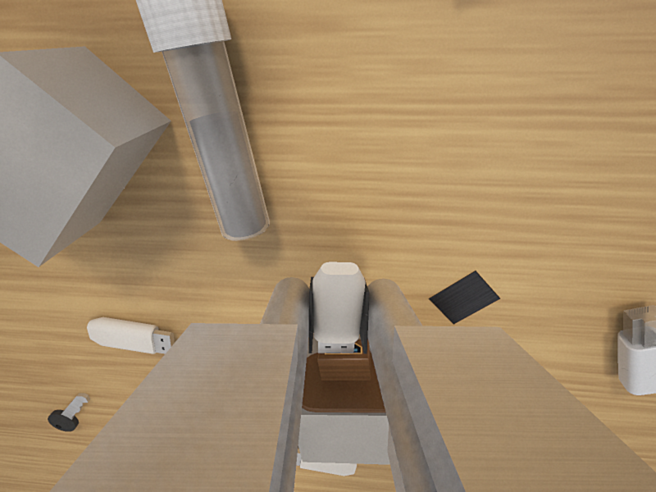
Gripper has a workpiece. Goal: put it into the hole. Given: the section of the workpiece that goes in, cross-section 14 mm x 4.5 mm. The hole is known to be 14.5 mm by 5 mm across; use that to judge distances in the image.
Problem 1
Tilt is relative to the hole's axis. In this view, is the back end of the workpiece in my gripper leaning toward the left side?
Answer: No

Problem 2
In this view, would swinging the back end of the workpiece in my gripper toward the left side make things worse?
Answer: No

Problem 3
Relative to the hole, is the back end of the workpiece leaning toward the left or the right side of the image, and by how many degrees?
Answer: Toward the right side, 7 degrees

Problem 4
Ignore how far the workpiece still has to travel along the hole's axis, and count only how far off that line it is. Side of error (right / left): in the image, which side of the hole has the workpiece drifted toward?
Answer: Left

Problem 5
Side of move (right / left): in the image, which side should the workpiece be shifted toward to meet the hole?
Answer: Right

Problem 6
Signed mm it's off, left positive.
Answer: 3 mm

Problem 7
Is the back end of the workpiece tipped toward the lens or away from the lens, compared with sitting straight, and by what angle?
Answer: Toward the lens, 11°

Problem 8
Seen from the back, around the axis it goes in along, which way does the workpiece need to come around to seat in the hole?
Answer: Clockwise

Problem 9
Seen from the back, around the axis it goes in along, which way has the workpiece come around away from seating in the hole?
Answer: Counterclockwise

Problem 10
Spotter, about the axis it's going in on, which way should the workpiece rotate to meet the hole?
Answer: Clockwise

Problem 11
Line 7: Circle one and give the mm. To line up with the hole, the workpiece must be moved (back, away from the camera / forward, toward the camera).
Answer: Back, away from the camera, 6 mm

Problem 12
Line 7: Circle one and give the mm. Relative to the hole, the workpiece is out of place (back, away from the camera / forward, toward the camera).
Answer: Forward, toward the camera, 6 mm
